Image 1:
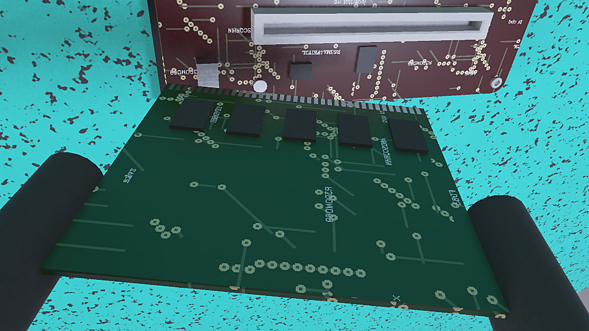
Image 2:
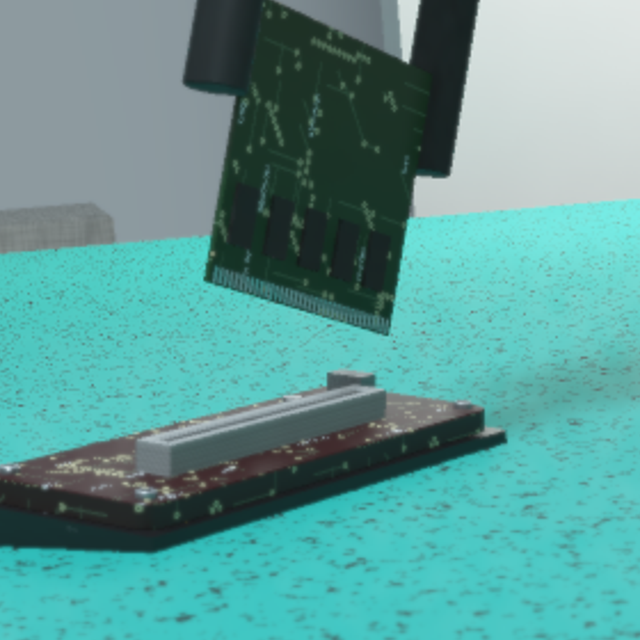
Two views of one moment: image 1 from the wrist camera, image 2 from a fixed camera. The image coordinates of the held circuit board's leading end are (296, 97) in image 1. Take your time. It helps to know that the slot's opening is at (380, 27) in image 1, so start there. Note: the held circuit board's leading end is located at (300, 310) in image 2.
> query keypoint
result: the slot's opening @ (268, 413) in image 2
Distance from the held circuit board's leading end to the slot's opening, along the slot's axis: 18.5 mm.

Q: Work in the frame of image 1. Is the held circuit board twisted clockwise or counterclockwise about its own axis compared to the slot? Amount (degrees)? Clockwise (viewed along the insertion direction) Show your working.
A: Across its leading end, its midline runs from (173, 85) to (417, 109)
Matched to the slot, that would run from (174, 88) to (418, 107)
So it's rolled about 1° clockwise
Final answer: 1° clockwise

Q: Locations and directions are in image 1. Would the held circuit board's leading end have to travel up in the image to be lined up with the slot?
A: yes

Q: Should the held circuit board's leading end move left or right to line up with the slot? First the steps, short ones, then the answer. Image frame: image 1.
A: Leading end at (296, 97), slot at (380, 27)
Gap along the axis ≈ 18.5 mm
Pushed straight in, it lands at (282, 72)
Its miss has a component of 95.9 px left
Scale that way ≈ 2.9 px/mm
Offset = 95.9 / 2.9 = 33.1 mm
Final answer: right

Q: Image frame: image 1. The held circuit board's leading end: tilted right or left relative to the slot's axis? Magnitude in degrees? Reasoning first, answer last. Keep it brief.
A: Leading end at (296, 97)
50 mm back along its center line: (283, 215)
If it were straight, that would be at (355, 210)
The difference has a component of 69.8 px left
At about 4.89 px/mm, that's 69.8 / 4.89 = 14.3 mm
Its tail end leans asin(14.3 / 50) = 17° that way, so its leading end points right
Final answer: 17° right
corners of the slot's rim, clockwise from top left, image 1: (264, 24), (483, 21), (480, 31), (263, 35)
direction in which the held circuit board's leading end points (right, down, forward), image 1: [0.05, -0.60, 0.80]
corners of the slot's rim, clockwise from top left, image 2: (155, 439), (357, 388), (369, 389), (168, 441)
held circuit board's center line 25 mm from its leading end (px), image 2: (318, 209)
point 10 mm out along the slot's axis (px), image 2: (268, 370)
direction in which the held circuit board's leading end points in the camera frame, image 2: [-0.16, 0.98, -0.08]
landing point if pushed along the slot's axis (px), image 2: (299, 385)
